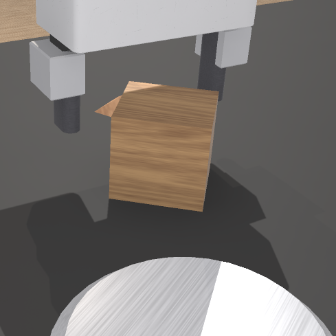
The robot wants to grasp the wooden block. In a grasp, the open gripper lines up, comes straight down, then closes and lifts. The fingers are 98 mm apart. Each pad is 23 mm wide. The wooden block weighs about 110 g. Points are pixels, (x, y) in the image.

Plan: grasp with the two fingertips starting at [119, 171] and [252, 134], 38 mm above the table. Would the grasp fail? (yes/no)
yes
